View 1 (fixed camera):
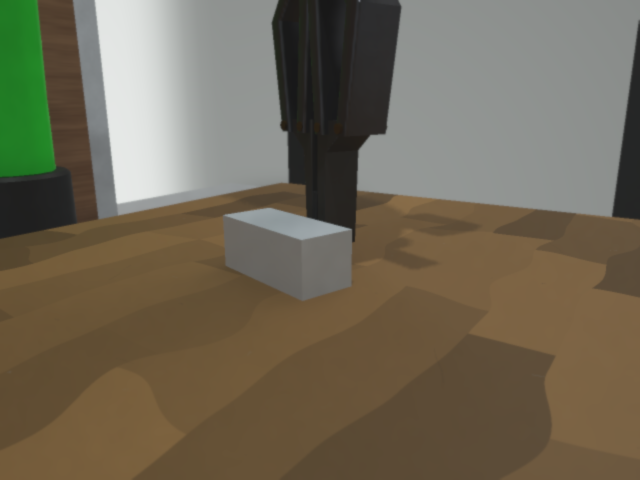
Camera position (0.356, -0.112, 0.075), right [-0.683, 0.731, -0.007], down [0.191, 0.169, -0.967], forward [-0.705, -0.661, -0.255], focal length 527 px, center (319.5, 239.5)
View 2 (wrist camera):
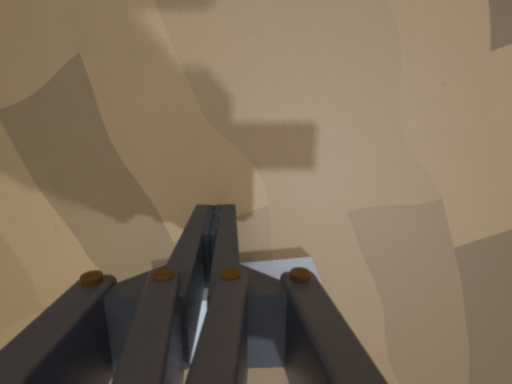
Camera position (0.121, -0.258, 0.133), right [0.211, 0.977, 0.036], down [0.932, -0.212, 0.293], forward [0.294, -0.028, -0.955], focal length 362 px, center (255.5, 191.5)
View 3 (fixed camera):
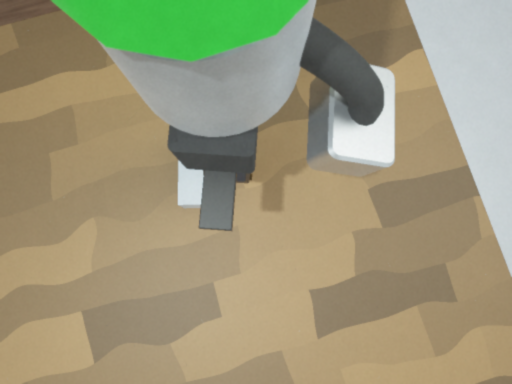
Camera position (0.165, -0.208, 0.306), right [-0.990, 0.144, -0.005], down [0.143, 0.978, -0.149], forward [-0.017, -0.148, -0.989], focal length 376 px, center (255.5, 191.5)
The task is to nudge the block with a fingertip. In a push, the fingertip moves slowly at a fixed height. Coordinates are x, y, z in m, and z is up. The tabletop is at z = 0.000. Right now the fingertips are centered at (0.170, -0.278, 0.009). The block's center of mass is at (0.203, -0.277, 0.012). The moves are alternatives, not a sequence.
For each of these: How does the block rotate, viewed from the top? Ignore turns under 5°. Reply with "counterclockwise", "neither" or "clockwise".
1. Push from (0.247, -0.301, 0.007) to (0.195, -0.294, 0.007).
clockwise
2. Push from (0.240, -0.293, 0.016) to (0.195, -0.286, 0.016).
clockwise
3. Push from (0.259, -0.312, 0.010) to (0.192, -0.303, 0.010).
clockwise
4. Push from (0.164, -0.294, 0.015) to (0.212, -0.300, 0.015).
counterclockwise
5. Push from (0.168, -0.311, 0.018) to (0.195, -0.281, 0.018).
counterclockwise
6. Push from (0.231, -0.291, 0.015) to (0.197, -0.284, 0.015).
clockwise
